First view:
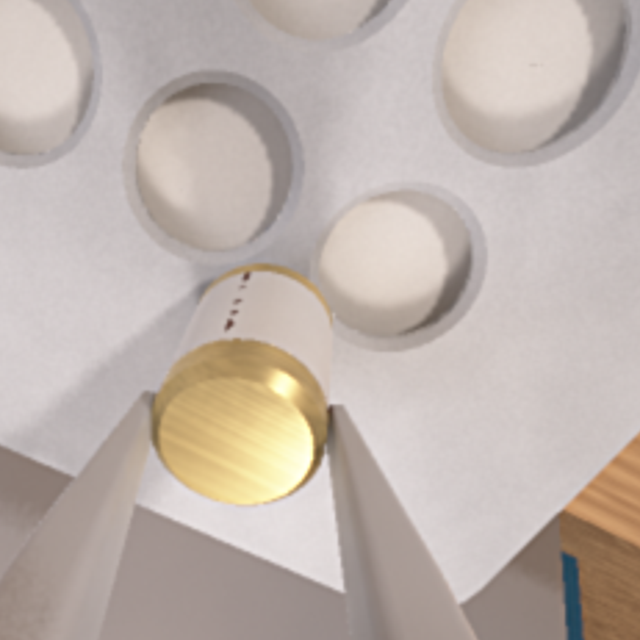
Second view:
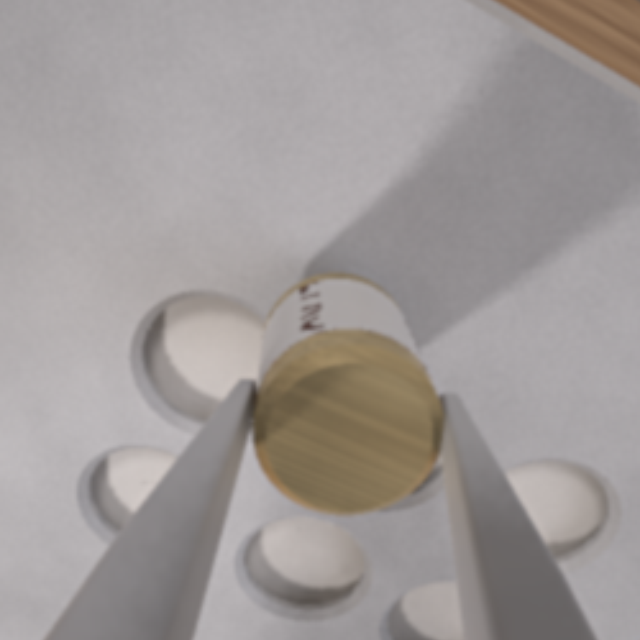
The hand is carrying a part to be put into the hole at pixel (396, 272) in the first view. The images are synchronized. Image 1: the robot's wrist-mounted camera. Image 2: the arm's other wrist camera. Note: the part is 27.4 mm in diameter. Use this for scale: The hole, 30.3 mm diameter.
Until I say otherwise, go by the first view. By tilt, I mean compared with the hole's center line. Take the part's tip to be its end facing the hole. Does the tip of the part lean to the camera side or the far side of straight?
It leans to the camera side, by 2°.
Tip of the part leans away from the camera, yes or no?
No
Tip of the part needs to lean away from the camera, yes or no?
Yes
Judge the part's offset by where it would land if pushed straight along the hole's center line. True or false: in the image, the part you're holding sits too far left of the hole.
True
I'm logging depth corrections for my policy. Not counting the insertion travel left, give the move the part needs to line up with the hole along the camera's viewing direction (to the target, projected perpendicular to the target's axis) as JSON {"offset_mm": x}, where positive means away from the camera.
{"offset_mm": -1.4}
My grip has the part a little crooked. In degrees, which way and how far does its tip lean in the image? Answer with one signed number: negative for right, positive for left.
-7°
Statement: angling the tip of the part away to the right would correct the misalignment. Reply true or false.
false
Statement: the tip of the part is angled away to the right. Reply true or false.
true
